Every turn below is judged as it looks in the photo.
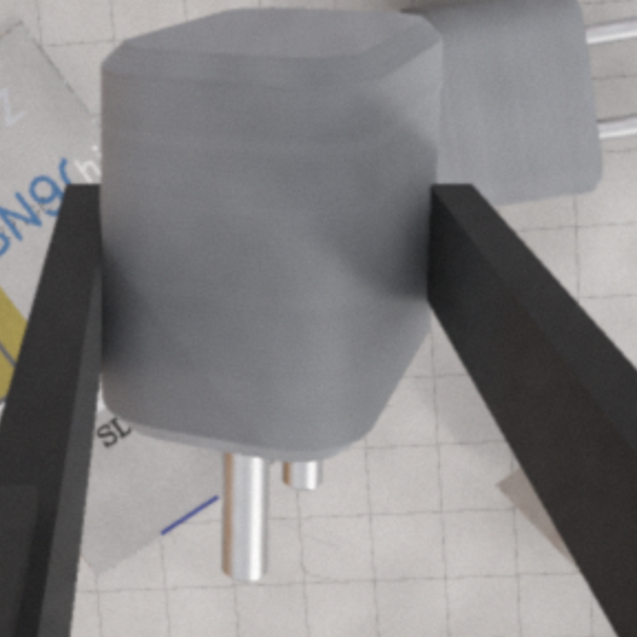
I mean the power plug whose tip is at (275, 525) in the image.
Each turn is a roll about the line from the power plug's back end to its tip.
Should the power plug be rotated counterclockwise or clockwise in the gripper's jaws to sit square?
counterclockwise
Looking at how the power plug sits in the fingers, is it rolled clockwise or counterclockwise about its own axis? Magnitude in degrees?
clockwise, 22 degrees
